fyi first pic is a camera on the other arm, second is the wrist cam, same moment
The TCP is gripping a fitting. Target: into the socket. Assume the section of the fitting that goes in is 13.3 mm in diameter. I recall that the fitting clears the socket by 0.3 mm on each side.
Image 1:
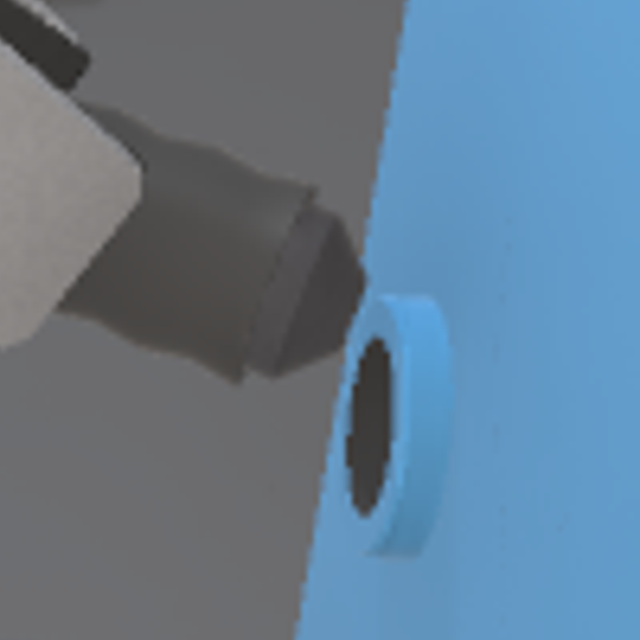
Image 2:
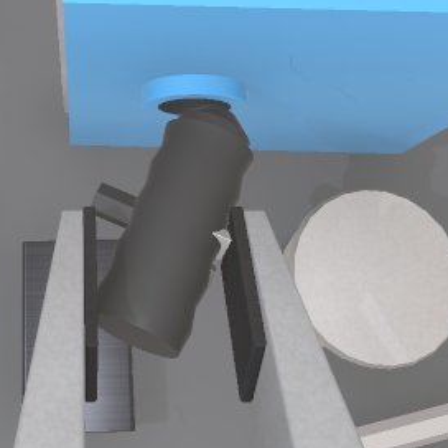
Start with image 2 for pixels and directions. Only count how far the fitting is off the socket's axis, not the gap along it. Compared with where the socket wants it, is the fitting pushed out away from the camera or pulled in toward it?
Pulled in
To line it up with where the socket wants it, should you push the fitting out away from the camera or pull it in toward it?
Push out
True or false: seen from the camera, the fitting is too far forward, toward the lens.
True
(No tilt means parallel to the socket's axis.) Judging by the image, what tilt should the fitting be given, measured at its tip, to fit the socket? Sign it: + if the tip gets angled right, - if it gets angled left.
-20.5°
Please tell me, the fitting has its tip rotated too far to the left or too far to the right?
Too far to the right.
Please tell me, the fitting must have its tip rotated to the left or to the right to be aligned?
To the left.
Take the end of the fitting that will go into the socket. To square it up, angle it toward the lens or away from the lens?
Toward the lens
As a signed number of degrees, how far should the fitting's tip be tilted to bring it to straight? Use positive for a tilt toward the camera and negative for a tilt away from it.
+13.8°
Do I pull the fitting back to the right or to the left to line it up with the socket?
left
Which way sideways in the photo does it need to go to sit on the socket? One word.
left
